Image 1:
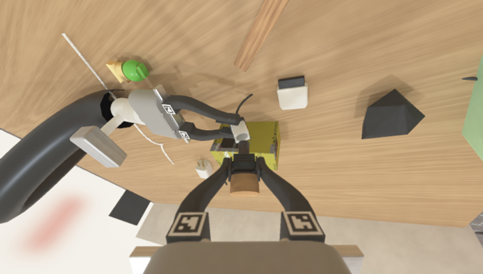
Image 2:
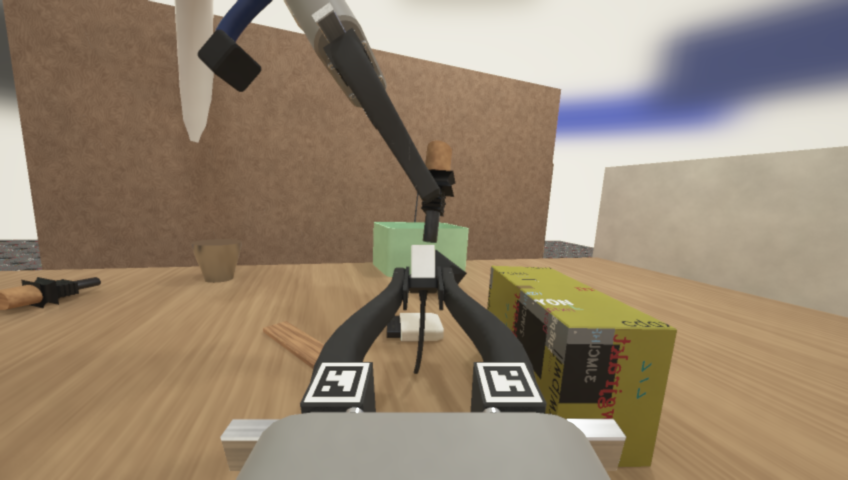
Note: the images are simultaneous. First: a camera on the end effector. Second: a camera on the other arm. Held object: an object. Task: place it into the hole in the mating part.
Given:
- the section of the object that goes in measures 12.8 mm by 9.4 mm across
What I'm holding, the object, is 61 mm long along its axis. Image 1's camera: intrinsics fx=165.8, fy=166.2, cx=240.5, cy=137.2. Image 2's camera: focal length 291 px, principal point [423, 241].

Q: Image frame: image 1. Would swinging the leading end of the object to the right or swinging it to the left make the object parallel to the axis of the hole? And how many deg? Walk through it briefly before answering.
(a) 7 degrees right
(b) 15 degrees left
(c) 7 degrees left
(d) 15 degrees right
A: Leading end at [243, 142]
50 mm back along its center line: [244, 183]
If it were straight, that would be at [256, 177]
The difference has a component of 13.5 px to the left
At about 1.02 px/mm, that's 13.5 / 1.02 = 13.2 mm
Its tail end leans asin(13.2 / 50) = 15° that way, so its leading end points to the right
So: b
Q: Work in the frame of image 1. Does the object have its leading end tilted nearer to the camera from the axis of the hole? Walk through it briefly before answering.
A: Leading end at [243, 142]
50 mm back along its center line: [244, 183]
If it were straight, that would be at [256, 177]
The difference has a component of 2.4 px further from the camera
At about 0.53 px/mm, that's 2.4 / 0.53 = 4.5 mm
Its tail end leans asin(4.5 / 50) = 5° that way, so its leading end points nearer to the camera
So: Yes
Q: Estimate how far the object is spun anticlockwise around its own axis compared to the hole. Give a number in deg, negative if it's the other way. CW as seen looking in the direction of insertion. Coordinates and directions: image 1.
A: -8
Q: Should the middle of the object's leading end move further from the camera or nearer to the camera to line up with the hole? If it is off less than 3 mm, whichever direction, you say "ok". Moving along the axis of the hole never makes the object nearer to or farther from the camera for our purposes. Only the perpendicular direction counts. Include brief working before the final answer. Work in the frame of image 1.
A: Image 1: leading end at [243, 142], hole at [242, 137]
Image 2: leading end at [429, 241], hole at [423, 249]
Let g be the gap along the axis, d the offset away from image 1's camera, and s the offset to the right in image 1
s ≈ -0.2 mm
In image 1 it looks 6.6 mm out along the axis: 0.71 g + 0.71 d = 6.6
In image 2 it looks 4.2 mm across the axis (right is positive): 1.0 d - 0.07 s = 4.2
Solving: g = 5.1 mm, d = 4.2 mm
So: Nearer
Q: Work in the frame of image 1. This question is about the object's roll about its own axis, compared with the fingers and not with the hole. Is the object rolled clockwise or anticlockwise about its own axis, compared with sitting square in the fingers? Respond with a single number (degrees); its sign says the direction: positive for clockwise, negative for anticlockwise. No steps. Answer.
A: 0
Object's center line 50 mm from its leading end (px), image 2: [437, 166]
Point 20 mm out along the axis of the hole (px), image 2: [423, 220]
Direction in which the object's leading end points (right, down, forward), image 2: [-0.11, 0.99, -0.08]
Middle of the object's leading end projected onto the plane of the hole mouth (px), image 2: [429, 249]
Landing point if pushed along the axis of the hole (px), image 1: [242, 139]
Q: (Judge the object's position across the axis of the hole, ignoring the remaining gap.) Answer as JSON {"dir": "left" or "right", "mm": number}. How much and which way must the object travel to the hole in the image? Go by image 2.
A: {"dir": "left", "mm": 4.2}
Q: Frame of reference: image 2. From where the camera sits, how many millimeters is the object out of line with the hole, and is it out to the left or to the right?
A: 4.2 mm, to the right
